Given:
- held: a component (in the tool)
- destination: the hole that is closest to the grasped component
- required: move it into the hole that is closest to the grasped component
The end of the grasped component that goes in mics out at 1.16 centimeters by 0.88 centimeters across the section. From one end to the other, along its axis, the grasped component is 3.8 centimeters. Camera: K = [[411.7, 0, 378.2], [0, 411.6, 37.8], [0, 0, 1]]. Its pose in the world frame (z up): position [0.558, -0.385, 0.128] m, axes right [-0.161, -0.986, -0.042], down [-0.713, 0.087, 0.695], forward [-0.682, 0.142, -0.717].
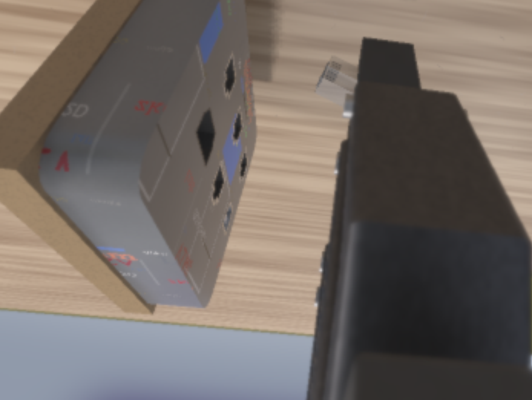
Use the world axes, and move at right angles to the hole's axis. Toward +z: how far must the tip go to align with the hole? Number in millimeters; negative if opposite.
0.3
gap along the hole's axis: 29.7 mm
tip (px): (323, 73)
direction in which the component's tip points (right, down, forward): [-0.90, -0.44, 0.02]
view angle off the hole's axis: 76°
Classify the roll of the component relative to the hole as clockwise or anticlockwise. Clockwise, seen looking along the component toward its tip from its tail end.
clockwise
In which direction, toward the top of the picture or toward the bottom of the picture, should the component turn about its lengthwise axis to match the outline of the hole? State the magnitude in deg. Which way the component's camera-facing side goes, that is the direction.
down, 15°
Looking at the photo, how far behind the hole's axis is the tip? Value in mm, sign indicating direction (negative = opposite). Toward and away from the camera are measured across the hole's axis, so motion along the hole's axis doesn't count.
-4.9
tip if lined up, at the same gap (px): (322, 87)
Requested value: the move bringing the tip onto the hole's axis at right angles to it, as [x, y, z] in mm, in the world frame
[-6.3, 2.1, 0.3]
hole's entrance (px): (230, 75)
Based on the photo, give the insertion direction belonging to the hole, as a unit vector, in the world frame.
[0.31, 0.95, 0.00]
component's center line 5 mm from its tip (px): (337, 80)
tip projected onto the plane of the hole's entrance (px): (228, 61)
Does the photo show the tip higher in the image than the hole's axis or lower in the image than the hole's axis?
higher
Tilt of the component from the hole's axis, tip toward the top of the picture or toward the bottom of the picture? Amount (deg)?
up, 19°
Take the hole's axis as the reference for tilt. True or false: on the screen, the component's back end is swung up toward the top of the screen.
False
